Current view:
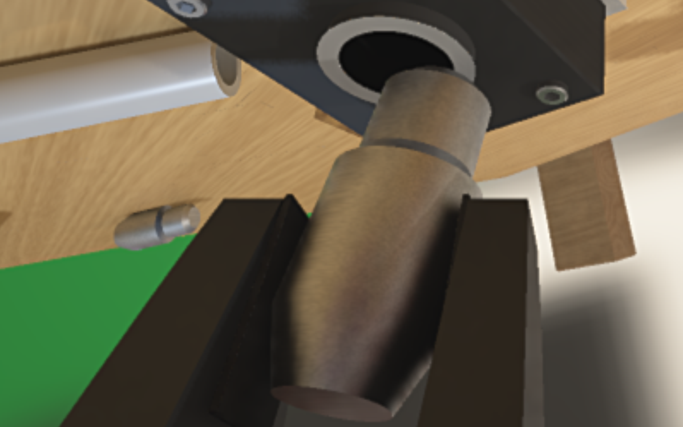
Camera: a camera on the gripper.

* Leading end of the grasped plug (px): (442, 88)
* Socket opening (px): (397, 65)
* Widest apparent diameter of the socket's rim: 117 px
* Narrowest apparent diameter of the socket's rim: 65 px
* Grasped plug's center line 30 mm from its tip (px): (358, 330)
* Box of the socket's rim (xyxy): [338, 30, 454, 97]
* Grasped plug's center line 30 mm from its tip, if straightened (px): (390, 333)
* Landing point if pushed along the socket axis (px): (443, 82)
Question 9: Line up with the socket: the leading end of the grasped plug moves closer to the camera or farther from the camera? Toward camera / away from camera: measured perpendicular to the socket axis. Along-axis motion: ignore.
Closer
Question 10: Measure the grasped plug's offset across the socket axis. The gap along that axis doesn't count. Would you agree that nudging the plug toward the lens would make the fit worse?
No
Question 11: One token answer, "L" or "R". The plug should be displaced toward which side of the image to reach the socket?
L
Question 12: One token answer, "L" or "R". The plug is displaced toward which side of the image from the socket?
R
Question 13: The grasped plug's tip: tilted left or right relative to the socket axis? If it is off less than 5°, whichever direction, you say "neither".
Right
